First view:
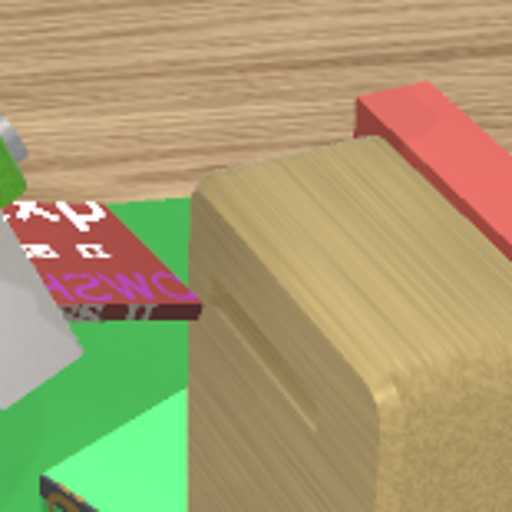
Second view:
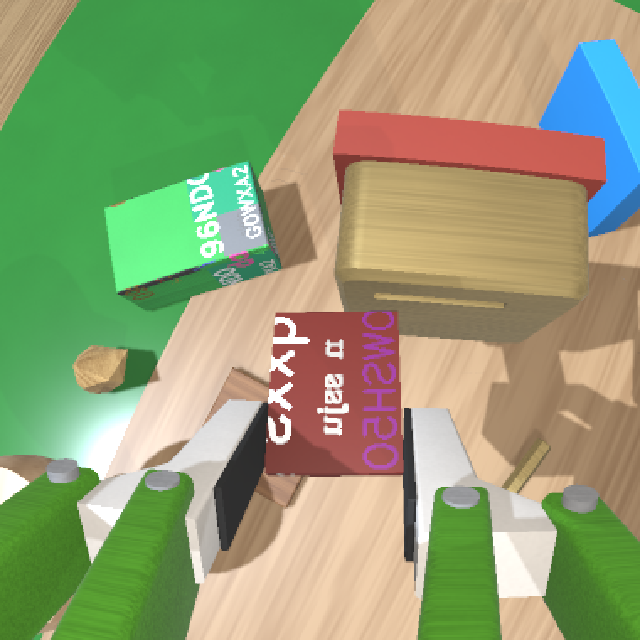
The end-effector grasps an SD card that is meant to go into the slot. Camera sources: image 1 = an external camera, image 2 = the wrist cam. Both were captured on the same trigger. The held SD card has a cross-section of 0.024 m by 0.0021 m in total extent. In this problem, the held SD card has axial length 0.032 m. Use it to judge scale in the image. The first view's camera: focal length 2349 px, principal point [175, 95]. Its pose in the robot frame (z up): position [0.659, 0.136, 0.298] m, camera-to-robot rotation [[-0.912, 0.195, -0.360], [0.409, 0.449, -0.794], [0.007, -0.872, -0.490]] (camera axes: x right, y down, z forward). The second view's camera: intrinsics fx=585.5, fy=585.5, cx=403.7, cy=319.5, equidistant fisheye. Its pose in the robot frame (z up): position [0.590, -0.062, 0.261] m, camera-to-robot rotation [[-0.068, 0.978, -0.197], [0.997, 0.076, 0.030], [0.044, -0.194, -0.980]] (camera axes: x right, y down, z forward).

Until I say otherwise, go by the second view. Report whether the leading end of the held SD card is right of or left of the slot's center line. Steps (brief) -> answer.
Leading end at [336, 313], slot at [440, 300]
Gap along the axis ≈ 4.3 mm
Pushed straight in, it lands at [338, 292]
Its miss has a component of 102.4 px left
Scale that way ≈ 5.08 px/mm
Offset = 102.4 / 5.08 = 20.2 mm
So: left
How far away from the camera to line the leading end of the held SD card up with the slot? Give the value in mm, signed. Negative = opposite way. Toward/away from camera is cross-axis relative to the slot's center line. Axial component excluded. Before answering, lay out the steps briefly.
The second view: leading end at [336, 313], slot at [440, 300]
The first view: leading end at [150, 259], slot at [261, 349]
Let g be the gap along the axis, d the offset away from the second view's camera, and s the offset to the right in the second view
s ≈ -20.2 mm
In the second view it looks 3.6 mm out along the axis: 0.97 g + 0.23 d + 0.02 s = 3.6
In the first view it looks -13.1 mm across the axis (down is positive): 0.78 d + 0.62 s = -13.1
Solving: g = 4.3 mm, d = -0.7 mm
So: 0.7
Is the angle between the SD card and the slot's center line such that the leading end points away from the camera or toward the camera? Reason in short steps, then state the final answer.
If it were straight, the SD card would be seen about 79° from end-on
It's seen about 61° from end-on
Its rear end leans 79 - 61 = 18° toward the camera, so its leading end points away from the camera
So: away
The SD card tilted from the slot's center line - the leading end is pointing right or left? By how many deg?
left, 5°
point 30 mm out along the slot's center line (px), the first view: [2, 416]
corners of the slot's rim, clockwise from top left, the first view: [210, 270], [317, 399], [315, 433], [209, 303]
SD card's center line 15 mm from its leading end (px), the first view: [38, 259]
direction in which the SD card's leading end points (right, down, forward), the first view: [0.83, 0.04, 0.56]
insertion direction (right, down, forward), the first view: [0.91, -0.20, 0.36]
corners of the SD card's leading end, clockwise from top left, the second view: [275, 311], [398, 310], [397, 315], [276, 317]
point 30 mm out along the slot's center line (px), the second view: [431, 453]
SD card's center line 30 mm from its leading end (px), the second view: [334, 464]
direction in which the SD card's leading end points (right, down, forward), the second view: [-0.03, -0.88, 0.48]
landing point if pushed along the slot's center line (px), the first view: [184, 251]
